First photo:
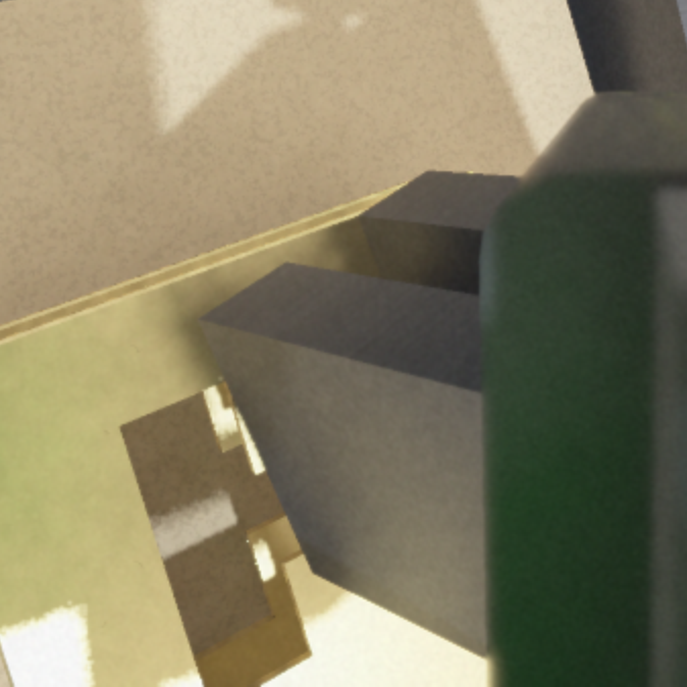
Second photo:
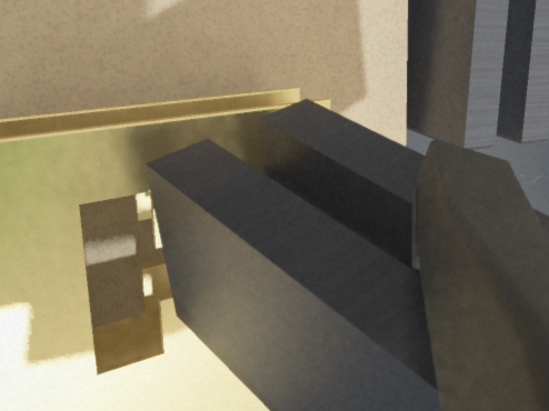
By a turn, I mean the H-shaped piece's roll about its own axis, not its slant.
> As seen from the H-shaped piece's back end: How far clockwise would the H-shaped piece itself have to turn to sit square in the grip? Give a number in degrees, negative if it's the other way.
17
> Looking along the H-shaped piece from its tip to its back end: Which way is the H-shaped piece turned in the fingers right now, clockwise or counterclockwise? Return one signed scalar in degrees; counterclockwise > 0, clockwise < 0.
-17
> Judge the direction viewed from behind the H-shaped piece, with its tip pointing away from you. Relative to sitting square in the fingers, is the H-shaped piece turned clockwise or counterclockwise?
counterclockwise
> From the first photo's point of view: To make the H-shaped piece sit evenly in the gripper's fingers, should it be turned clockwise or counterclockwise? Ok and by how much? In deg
17° clockwise
